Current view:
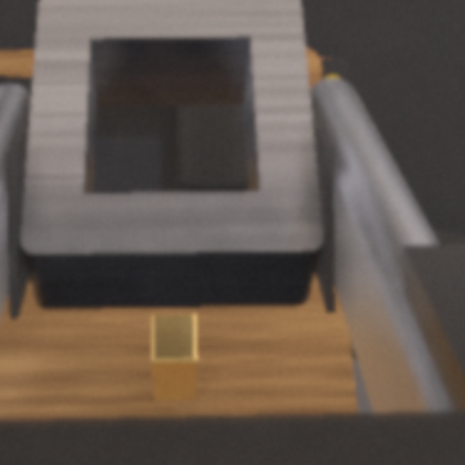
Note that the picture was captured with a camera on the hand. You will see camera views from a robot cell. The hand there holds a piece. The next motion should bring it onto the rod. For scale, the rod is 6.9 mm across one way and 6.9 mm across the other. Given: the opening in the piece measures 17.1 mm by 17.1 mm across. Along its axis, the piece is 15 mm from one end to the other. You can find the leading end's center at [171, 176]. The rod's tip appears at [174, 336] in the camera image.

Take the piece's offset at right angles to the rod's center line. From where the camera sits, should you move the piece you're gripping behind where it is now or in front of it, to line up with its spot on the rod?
Behind
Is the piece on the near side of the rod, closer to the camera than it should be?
Yes
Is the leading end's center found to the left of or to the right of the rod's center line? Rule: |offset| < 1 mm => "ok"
ok
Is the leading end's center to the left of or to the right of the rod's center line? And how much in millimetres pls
0.0 mm
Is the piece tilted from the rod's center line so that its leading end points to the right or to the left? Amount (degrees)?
1° left
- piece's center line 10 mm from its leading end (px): [171, 134]
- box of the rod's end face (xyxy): [154, 315, 194, 357]
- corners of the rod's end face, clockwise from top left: [154, 316], [193, 315], [194, 357], [154, 357]
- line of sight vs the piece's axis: 24°
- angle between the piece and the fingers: 44°
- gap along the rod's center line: 64.3 mm
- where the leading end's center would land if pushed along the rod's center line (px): [174, 360]
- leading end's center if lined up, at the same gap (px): [170, 146]
